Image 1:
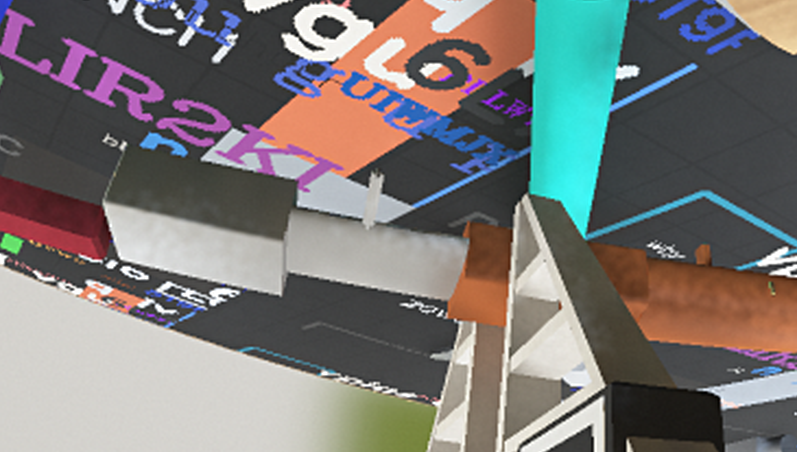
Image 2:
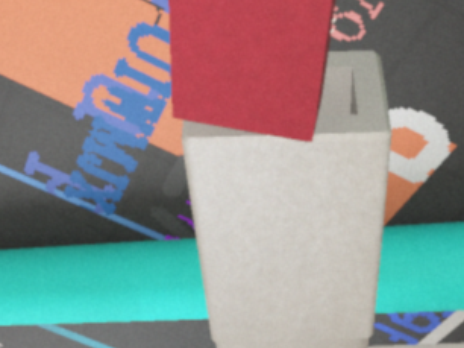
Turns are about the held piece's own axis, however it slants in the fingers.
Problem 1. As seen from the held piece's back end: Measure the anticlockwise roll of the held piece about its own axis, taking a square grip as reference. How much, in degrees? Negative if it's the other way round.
-3.6
